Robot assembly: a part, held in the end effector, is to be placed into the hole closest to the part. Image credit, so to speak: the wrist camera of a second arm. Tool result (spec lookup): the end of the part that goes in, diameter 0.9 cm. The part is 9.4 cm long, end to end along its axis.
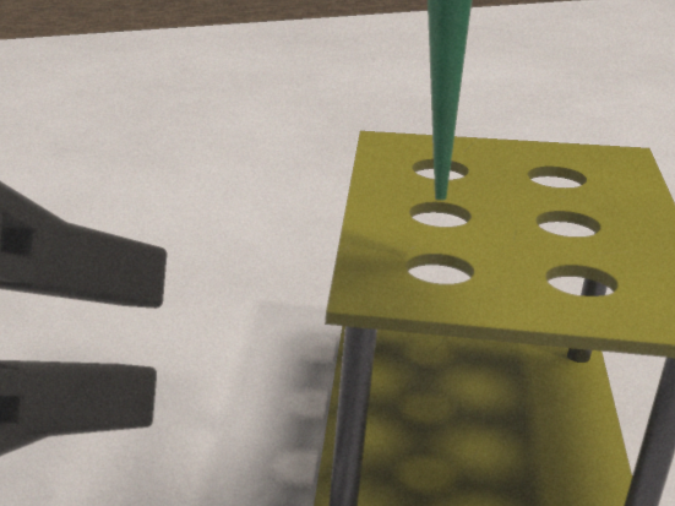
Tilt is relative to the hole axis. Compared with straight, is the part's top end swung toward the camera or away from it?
The top end is swung away from the camera.
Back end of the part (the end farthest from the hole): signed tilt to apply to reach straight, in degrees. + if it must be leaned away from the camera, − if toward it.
-4°
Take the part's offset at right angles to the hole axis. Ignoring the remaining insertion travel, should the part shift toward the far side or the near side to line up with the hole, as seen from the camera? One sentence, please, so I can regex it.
It should shift toward the near side.
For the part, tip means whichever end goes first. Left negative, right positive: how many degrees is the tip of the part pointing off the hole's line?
5°
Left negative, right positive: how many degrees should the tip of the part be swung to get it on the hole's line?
-5°
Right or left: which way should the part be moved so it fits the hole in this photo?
right
